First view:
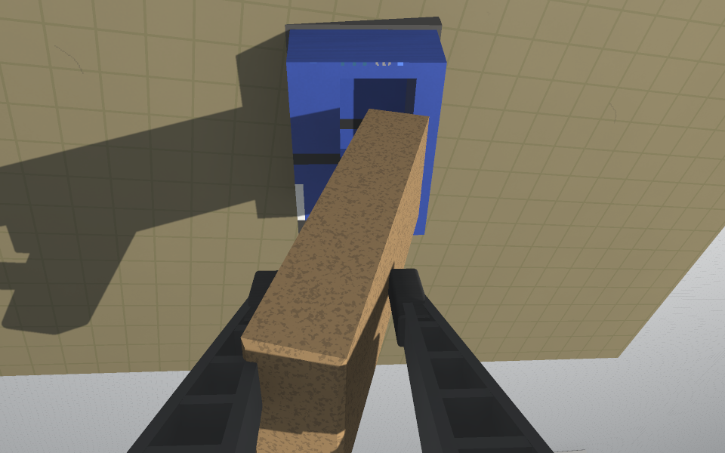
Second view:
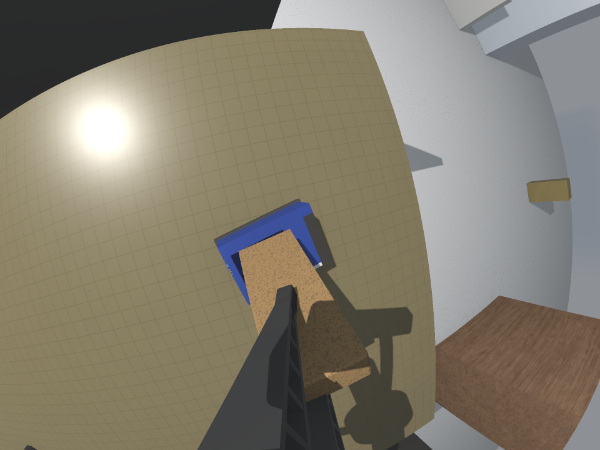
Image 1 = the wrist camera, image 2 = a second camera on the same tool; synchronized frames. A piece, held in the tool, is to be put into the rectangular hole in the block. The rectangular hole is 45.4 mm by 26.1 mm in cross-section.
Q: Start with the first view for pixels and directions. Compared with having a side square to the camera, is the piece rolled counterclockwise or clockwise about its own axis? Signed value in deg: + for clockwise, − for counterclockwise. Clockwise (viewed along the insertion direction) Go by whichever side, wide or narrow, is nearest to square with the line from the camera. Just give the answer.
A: -15
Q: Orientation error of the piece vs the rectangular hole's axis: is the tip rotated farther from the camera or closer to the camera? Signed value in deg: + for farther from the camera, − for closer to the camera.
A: 10
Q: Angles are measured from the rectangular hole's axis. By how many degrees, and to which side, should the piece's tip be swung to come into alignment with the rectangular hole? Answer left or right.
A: 14 degrees, left
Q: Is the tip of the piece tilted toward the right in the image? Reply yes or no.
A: yes
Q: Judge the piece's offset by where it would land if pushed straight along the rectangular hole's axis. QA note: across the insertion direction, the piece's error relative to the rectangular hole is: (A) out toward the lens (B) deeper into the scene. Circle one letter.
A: B
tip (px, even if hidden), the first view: (395, 163)
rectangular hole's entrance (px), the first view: (375, 134)
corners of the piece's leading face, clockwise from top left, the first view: (373, 110), (425, 117), (416, 210), (368, 203)
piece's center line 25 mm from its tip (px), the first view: (381, 199)
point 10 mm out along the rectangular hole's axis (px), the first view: (377, 151)
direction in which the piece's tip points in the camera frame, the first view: [0.23, -0.55, 0.80]
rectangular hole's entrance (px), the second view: (263, 257)
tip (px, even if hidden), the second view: (268, 250)
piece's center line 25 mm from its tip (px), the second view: (276, 269)
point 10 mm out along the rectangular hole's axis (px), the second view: (266, 260)
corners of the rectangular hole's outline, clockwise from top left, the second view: (230, 255), (282, 229), (295, 257), (245, 284)
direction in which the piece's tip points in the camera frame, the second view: [-0.31, -0.43, 0.85]
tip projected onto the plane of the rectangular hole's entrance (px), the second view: (265, 247)
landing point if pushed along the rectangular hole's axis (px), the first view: (393, 145)
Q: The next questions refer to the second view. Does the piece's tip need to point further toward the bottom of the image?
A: Yes
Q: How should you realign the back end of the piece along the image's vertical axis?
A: Tilt it up
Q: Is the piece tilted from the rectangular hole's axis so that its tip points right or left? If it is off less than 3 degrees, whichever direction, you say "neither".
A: neither
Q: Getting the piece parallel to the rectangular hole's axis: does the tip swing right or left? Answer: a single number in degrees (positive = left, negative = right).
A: 1
